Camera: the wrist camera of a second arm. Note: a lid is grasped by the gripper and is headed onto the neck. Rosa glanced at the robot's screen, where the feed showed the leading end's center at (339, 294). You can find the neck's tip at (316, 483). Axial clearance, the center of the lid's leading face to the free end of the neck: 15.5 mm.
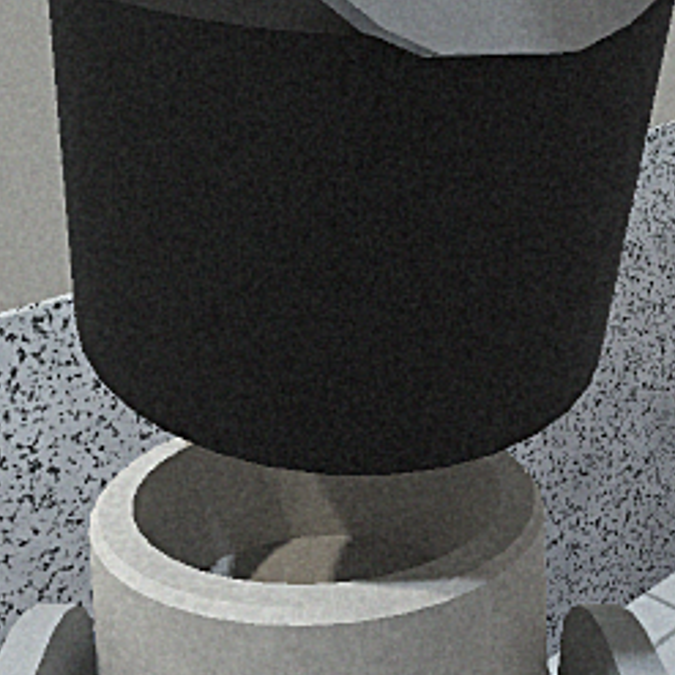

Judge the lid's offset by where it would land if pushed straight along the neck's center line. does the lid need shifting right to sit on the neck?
no

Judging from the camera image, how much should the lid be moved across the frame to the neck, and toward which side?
2.4 mm toward the left

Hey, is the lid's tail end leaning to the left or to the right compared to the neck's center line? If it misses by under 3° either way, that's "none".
Right

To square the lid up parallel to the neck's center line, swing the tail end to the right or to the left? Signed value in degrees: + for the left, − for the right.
4

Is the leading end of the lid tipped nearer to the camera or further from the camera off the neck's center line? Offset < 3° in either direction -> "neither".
Further
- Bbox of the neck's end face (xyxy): [98, 408, 534, 606]
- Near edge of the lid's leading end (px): (342, 478)
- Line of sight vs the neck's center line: 65°
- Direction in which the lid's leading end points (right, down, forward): [-0.05, 0.91, 0.41]
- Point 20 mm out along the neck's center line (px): (307, 241)
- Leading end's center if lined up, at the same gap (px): (309, 297)
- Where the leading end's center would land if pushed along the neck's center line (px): (345, 478)
